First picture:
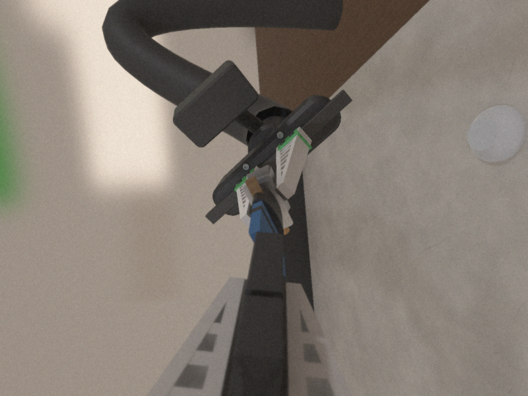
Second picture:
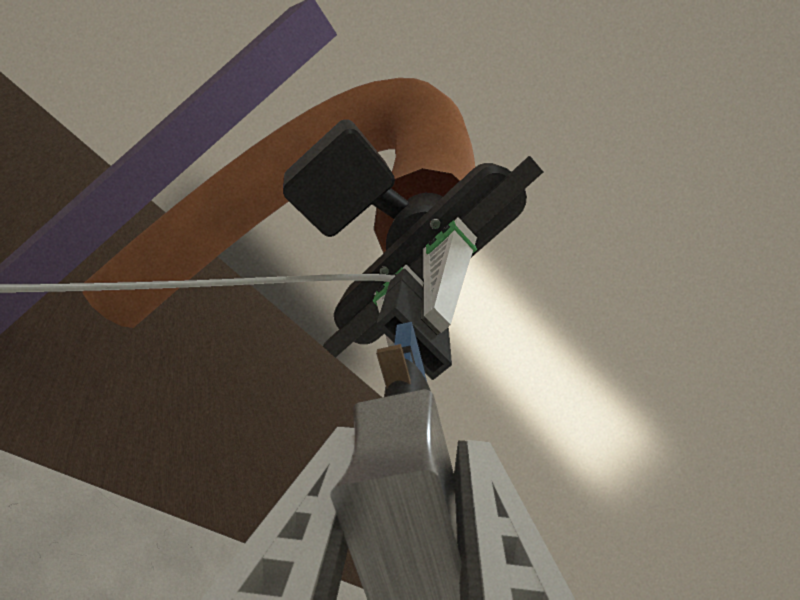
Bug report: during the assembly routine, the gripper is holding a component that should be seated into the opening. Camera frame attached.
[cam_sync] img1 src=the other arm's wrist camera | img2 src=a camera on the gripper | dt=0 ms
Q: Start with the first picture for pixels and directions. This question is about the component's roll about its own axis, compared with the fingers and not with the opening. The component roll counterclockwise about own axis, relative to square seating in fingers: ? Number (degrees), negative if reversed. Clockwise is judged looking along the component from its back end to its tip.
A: +18
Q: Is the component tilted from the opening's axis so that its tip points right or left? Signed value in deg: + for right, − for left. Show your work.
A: Tip at (267, 256)
50 mm back along its center line: (268, 201)
If it were straight, that would be at (272, 202)
The difference has a component of 3.9 px left
At about 2.08 px/mm, that's 3.9 / 2.08 = 1.9 mm
Its back end leans asin(1.9 / 50) = 2° that way, so its tip points right
So: +2
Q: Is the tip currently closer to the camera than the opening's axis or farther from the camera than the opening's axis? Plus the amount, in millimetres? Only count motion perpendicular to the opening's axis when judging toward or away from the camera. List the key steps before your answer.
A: The first picture: tip at (267, 256), opening at (266, 268)
The second picture: tip at (413, 355), opening at (414, 344)
Let g be the gap along the axis, d the offset away from the first picture's camera, and s the offset to the right in the first picture
s ≈ 0.0 mm
In the first picture it looks 3.8 mm out along the axis: 0.55 g - 0.84 d = 3.8
In the second picture it looks 2.9 mm out along the axis: 0.42 g + 0.6 d + 0.68 s = 2.9
Solving: g = 6.9 mm, d = 0.0 mm
So: 0.0 mm
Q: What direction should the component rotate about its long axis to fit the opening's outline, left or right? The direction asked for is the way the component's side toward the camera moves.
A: right
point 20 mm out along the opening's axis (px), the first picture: (269, 237)
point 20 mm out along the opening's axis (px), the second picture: (411, 379)
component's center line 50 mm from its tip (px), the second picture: (409, 485)
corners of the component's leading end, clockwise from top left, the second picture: (398, 325), (411, 322), (427, 384), (414, 387)
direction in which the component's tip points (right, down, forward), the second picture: [0.04, -0.30, 0.95]
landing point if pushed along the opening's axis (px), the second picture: (414, 344)
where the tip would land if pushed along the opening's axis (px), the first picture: (266, 268)
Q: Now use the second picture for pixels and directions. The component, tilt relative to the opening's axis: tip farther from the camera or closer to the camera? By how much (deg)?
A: farther, 2°
